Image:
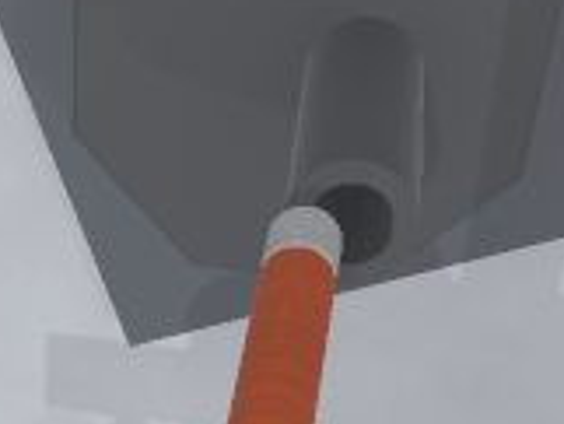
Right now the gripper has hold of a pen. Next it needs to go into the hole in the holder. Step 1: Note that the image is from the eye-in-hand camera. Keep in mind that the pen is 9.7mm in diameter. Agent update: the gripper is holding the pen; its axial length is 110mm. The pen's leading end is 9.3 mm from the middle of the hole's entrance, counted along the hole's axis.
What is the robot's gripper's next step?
Shift the pen 6 mm right and 3 mm farther from the camera. Then guide it straight in.
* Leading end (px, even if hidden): [305, 236]
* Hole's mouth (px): [350, 224]
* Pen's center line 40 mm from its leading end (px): [272, 417]
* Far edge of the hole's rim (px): [346, 264]
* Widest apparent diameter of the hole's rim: 89 px
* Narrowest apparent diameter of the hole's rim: 81 px
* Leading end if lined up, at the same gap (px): [347, 259]
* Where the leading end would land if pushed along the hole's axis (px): [309, 202]
